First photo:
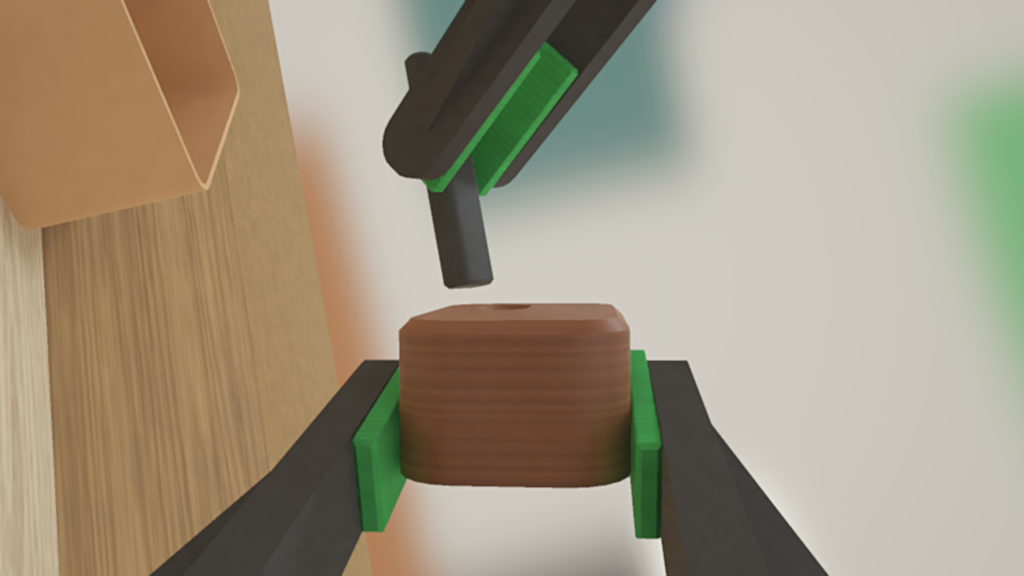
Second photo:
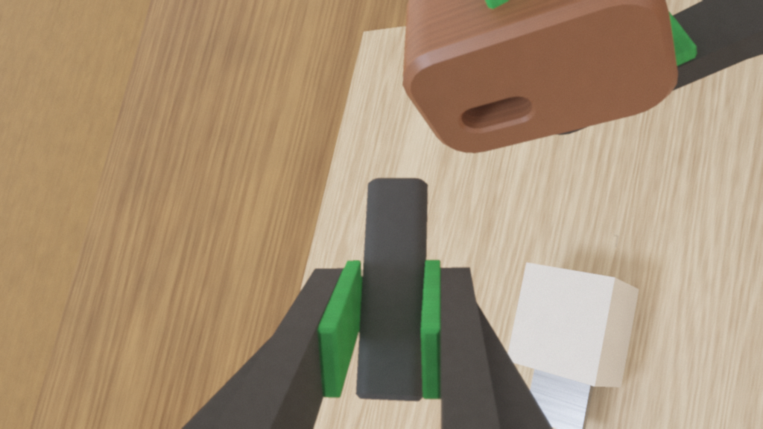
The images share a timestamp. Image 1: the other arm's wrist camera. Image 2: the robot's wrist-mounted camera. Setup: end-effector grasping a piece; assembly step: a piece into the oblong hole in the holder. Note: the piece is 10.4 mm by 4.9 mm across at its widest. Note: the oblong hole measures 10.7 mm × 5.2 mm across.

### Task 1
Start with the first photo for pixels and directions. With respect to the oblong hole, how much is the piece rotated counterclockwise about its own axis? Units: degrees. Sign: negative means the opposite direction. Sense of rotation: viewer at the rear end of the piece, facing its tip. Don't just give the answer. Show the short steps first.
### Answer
Across its tip, its midline runs from x=460, y=288 to x=479, y=284
Matched to the oblong hole, that would run from x=459, y=288 to x=481, y=284
So it's rolled about 22° clockwise
Final answer: -22

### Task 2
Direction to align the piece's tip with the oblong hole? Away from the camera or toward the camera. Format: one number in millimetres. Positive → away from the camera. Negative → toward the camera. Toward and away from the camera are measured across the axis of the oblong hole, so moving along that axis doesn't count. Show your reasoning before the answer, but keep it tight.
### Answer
The first photo: tip at x=470, y=286, oblong hole at x=505, y=306
The second photo: tip at x=397, y=181, oblong hole at x=496, y=115
Let g be the gap along the axis, d the offset away from the first photo's camera, and s the offset to the right in the first photo
s ≈ -4.8 mm
In the first photo it looks 3.2 mm out along the axis: 1.0 g + 0.05 d = 3.2
In the second photo it looks -17.1 mm across the axis (right is positive): -0.91 d - 0.41 s = -17.1
Solving: g = 2.2 mm, d = 21.0 mm
Final answer: -21.0

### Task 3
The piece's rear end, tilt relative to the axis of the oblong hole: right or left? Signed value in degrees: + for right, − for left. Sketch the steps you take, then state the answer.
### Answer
Tip at x=470, y=286
10 mm back along its center line: x=458, y=222
If it were straight, that would be at x=469, y=221
The difference has a component of 10.9 px left
At about 6.55 px/mm, that's 10.9 / 6.55 = 1.7 mm
Its rear end leans asin(1.7 / 10) = 10° that way, so its tip points right
Final answer: -10

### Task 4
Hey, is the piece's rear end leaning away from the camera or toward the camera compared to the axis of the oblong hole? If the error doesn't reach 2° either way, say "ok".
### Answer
away

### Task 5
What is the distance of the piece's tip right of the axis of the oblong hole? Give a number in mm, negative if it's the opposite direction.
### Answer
-4.8

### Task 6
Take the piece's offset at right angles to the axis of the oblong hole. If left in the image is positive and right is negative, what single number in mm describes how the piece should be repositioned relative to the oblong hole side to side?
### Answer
-4.8 mm
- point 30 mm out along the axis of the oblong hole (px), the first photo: x=502, y=68
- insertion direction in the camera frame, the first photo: [0.01, 1.00, 0.03]
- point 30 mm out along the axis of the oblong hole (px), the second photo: x=504, y=303
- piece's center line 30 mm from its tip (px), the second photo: x=390, y=360
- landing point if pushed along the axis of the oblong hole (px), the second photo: x=398, y=171
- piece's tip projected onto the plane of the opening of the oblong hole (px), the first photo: x=470, y=299
